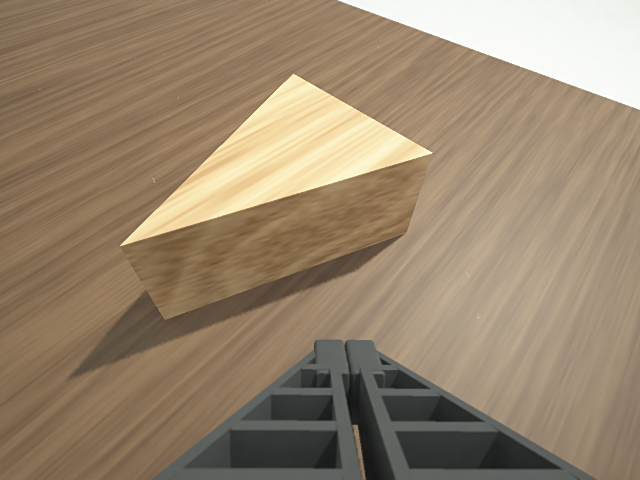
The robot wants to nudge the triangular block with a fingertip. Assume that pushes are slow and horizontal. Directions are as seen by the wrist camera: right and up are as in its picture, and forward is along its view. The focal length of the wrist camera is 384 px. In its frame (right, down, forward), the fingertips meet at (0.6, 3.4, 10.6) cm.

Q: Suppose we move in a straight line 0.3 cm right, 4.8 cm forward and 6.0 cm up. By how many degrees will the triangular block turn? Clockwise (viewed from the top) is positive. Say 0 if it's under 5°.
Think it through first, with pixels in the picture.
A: The push goes from (343, 362) to (343, 173).
In the picture, it goes mostly up.
The center of mass is at (295, 190). Projected to the push's height, it's at (295, 205).
The push's line passes right of the center of mass.
Pushing up, right of the center of mass, turns it counterclockwise.
Answer: -35

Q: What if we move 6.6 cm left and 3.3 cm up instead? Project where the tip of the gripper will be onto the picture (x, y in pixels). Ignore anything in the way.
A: (101, 243)

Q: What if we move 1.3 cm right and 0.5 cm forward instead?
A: (388, 357)
